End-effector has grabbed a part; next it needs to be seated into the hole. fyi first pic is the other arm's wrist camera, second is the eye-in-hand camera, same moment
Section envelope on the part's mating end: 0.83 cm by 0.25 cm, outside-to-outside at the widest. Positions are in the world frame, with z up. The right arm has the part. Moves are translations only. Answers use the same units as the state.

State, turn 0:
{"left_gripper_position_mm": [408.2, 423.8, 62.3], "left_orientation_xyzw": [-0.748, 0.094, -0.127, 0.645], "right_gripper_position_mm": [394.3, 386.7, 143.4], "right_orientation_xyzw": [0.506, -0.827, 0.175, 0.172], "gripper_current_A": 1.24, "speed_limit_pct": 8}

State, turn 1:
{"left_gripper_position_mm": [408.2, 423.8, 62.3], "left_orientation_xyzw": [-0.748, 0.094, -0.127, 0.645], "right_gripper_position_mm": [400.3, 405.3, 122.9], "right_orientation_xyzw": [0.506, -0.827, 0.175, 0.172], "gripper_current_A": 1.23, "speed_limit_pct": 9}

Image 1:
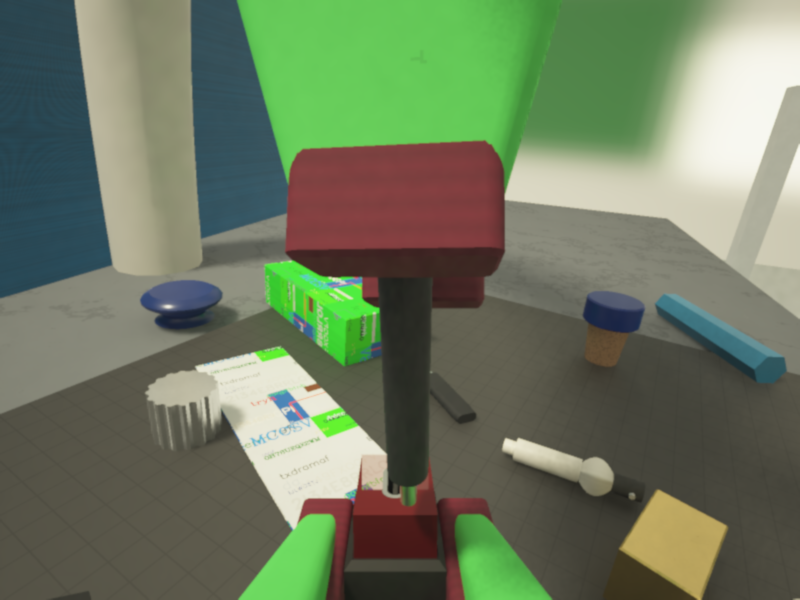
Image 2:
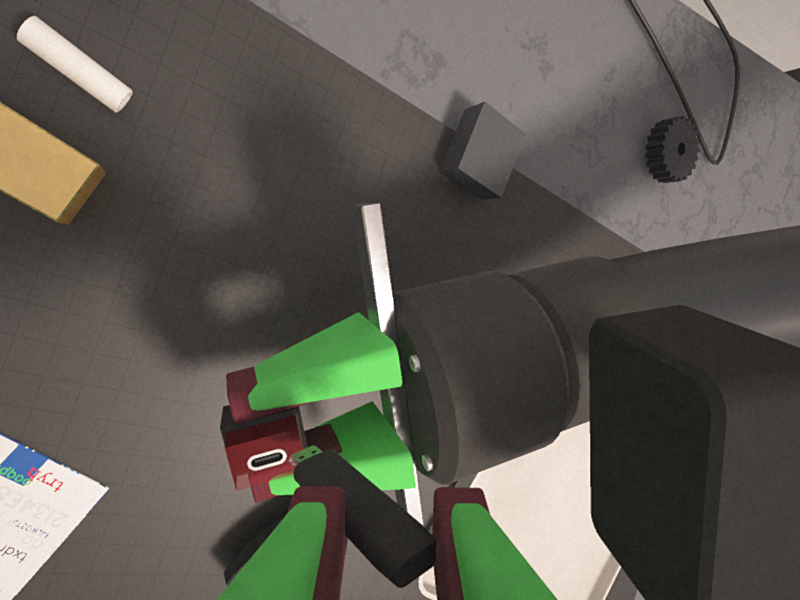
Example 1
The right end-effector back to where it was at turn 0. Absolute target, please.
[394.3, 386.7, 143.4]
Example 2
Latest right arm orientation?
[0.506, -0.827, 0.175, 0.172]
